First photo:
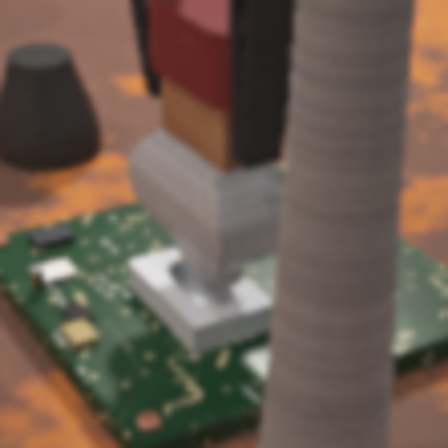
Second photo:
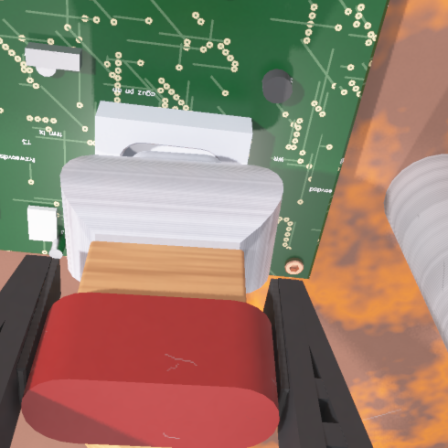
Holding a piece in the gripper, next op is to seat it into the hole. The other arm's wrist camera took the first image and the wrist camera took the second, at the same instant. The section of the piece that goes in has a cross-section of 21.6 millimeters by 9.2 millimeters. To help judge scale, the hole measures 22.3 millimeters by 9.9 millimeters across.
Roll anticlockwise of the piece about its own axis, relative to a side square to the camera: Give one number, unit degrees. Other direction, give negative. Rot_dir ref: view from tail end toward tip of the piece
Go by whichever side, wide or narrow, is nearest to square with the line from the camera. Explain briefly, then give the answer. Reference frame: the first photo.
Across its tip, its midline runs from [195, 271] to [226, 261]
Square to the camera, that would run from [192, 266] to [229, 266]
So it's rolled about 32° anticlockwise
So: +32
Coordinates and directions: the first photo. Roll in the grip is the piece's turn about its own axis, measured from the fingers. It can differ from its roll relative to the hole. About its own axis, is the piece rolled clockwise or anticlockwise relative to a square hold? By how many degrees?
3 deg anticlockwise
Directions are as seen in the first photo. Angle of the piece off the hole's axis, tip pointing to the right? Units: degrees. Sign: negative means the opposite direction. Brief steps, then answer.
Tip at [210, 266]
50 mm back along its center line: [209, 60]
If it were straight, that would be at [210, 60]
The difference has a component of 1.0 px to the left
At about 4.72 px/mm, that's 1.0 / 4.72 = 0.2 mm
Its tail end leans asin(0.2 / 50) = 0° that way
So: 0
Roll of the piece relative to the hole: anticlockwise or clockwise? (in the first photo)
anticlockwise
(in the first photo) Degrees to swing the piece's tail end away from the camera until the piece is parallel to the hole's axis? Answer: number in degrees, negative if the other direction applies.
0
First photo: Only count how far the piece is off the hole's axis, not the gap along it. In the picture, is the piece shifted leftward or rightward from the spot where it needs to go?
It's shifted rightward.
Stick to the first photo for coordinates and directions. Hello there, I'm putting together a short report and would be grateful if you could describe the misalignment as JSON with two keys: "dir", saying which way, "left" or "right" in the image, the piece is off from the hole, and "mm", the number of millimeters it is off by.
{"dir": "right", "mm": 2.7}
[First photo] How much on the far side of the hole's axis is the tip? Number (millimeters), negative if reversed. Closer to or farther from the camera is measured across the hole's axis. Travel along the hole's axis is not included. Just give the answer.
-0.2
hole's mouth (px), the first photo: [199, 281]
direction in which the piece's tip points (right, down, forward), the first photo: [-0.03, 0.79, 0.61]
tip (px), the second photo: [176, 169]
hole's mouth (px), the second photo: [170, 166]
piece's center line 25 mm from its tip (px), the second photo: [169, 244]
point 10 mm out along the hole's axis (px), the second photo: [167, 192]
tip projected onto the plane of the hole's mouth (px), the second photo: [177, 158]
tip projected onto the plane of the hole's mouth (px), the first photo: [211, 282]
